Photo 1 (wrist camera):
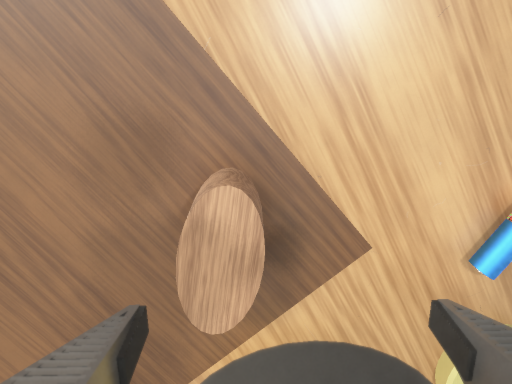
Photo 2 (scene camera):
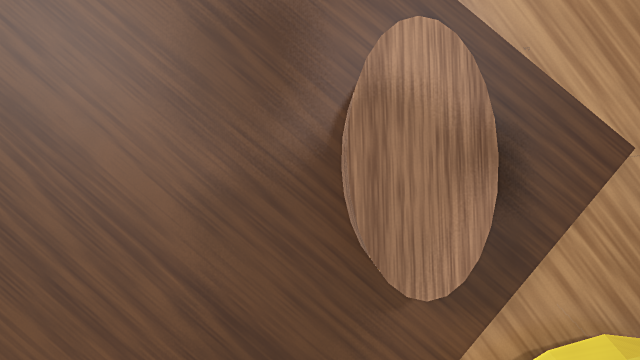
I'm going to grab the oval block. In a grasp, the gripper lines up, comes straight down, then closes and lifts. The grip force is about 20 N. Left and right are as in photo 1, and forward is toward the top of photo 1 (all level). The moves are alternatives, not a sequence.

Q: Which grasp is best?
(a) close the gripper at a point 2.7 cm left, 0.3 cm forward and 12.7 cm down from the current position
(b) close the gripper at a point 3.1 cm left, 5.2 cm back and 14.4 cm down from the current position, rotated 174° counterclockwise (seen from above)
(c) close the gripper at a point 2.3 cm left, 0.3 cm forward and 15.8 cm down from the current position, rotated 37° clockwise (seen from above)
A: (b)
